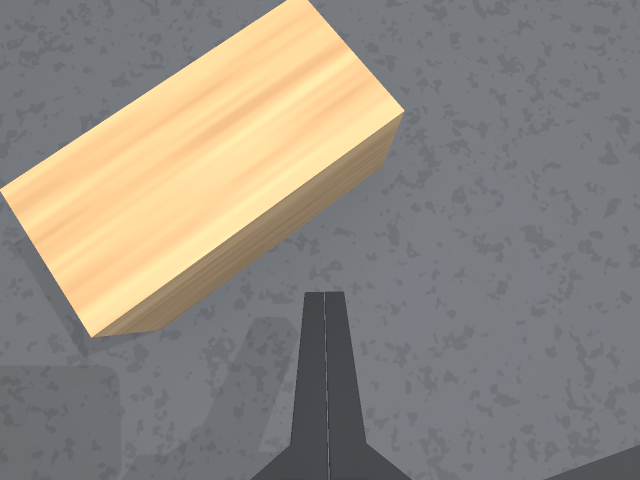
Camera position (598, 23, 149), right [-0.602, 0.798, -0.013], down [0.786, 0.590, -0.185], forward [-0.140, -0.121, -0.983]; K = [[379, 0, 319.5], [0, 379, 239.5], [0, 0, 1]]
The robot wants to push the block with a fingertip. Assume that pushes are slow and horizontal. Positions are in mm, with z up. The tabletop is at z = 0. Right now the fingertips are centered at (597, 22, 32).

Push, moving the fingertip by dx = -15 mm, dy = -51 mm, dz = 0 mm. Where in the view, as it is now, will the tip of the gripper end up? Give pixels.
(226, 174)

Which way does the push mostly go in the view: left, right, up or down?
up

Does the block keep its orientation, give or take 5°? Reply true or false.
true
